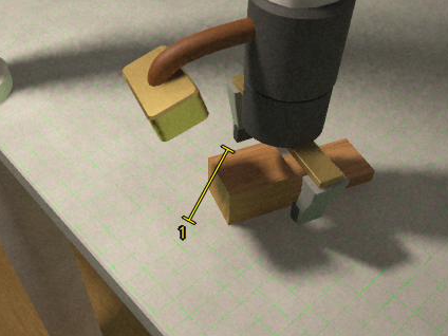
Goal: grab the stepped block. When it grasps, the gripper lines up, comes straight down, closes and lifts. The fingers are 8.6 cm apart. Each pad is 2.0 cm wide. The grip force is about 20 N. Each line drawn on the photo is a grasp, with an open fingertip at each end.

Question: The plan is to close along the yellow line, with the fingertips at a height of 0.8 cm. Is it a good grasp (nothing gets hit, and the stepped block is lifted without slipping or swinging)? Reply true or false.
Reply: false
